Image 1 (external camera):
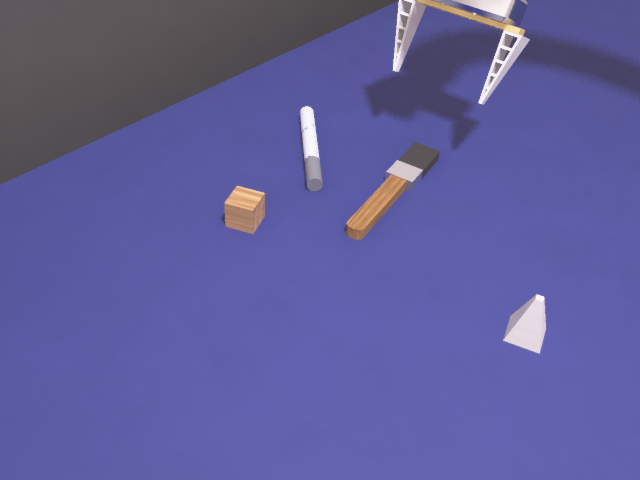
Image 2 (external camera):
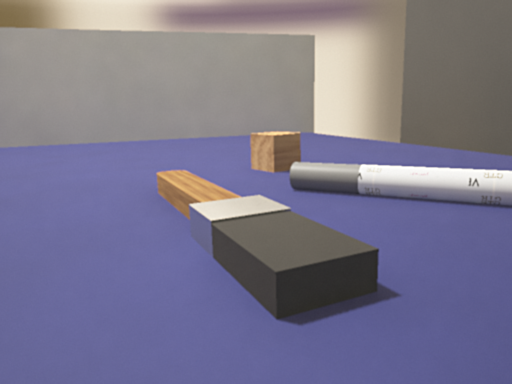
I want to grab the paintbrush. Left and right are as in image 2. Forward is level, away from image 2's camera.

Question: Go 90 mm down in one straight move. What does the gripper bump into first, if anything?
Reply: The table
